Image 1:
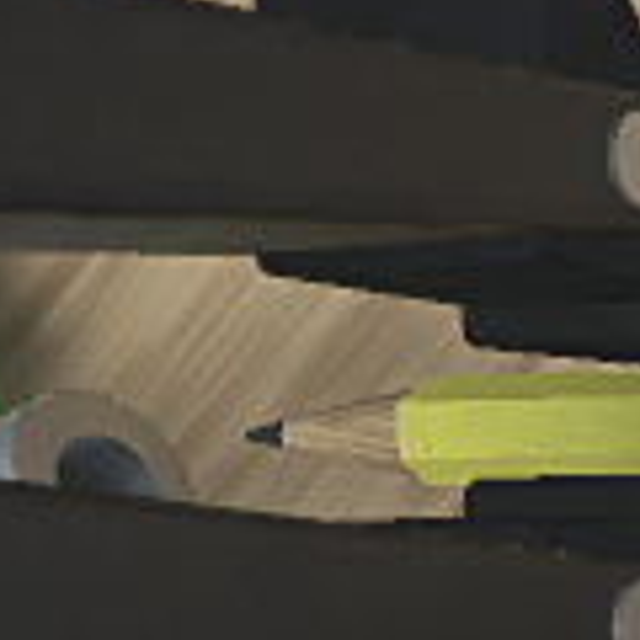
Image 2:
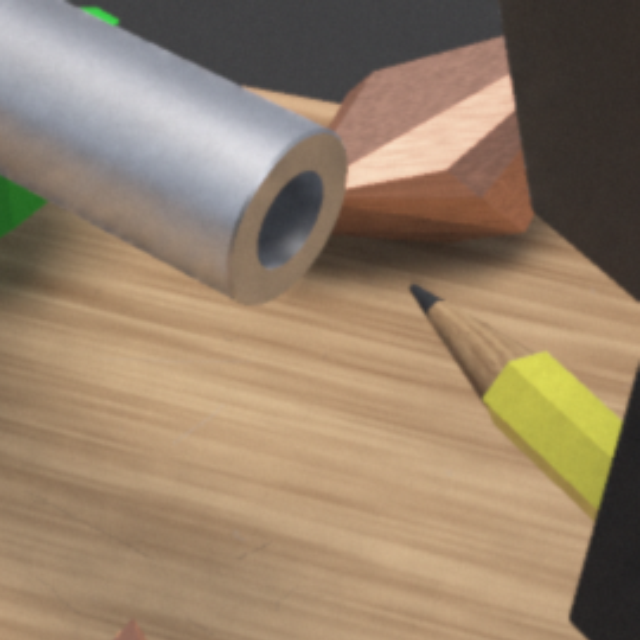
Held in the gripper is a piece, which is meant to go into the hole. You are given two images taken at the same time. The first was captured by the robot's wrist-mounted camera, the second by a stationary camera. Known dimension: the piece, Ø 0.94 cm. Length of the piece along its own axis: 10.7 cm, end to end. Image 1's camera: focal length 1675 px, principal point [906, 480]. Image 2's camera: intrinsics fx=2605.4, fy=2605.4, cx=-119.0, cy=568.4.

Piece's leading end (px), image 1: [249, 435]
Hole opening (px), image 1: [111, 493]
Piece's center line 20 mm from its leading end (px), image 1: [431, 431]
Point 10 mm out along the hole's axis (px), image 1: [187, 455]
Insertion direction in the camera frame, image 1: [-0.87, 0.35, 0.34]
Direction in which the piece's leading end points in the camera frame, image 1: [-0.93, 0.01, 0.36]
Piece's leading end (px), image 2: [412, 287]
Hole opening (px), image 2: [290, 220]
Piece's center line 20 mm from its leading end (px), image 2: [521, 389]
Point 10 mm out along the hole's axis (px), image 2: [362, 256]
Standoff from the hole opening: 17.4 mm
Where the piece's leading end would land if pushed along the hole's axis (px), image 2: [285, 222]
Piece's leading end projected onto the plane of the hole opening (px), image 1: [113, 501]
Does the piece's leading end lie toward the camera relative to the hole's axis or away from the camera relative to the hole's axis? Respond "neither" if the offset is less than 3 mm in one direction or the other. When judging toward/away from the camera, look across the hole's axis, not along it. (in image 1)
neither
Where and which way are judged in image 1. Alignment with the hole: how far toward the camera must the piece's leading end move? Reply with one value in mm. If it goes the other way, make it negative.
-0.3
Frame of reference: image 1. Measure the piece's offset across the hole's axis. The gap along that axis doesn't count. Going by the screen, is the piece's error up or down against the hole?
The error is down on the screen.
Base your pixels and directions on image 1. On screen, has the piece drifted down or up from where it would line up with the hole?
Down
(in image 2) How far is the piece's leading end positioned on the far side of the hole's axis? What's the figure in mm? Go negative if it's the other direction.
-0.7
